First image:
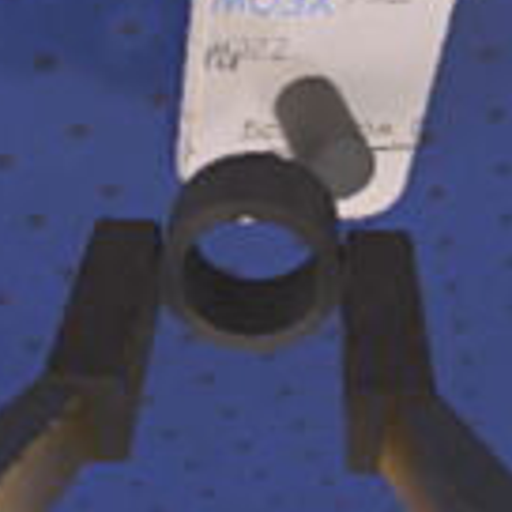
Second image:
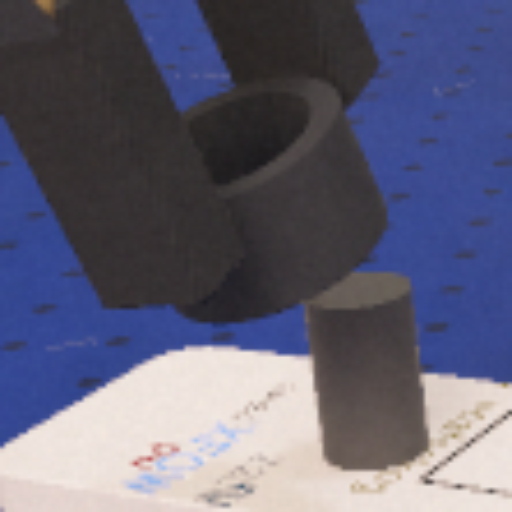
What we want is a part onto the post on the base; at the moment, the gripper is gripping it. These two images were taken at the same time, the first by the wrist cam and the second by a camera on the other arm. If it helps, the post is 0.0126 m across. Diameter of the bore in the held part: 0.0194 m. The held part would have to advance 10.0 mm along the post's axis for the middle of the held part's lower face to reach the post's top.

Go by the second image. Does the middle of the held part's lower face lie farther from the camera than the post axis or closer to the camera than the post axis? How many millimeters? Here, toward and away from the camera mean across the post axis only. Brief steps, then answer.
The second image: leading end at (279, 254), post at (356, 289)
The first image: leading end at (255, 225), post at (340, 171)
Let g be the gap along the axis, d the offset away from the second image's camera, and s the offset to the right in the second image
s ≈ -8.0 mm
In the second image it looks 4.7 mm out along the axis: 0.94 g + 0.33 d = 4.7
In the first image it looks -14.9 mm across the axis (right is positive): 1.0 d + 0.09 s = -14.9
Solving: g = 10.0 mm, d = -14.2 mm
Answer: closer, 14.2 mm

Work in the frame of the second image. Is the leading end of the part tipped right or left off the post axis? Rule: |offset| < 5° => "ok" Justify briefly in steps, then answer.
Leading end at (279, 254)
10 mm back along its center line: (242, 177)
If it were straight, that would be at (266, 165)
The difference has a component of 25.5 px left
At about 9.48 px/mm, that's 25.5 / 9.48 = 2.7 mm
Its rear end leans asin(2.7 / 10) = 16° that way, so its leading end points right
Answer: right

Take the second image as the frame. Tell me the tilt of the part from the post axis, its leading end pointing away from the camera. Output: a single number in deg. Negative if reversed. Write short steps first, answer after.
If it were straight, the part would be seen about 72° from end-on
It's seen about 63° from end-on
Its rear end leans 72 - 63 = 9° closer to the camera, so its leading end points farther from the camera
Answer: 9
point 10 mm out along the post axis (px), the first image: (359, 210)
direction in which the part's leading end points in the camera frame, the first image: [-0.02, -0.57, 0.82]
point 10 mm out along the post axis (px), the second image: (346, 206)
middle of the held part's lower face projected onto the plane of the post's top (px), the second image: (290, 341)
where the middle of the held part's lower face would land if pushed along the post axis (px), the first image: (241, 185)
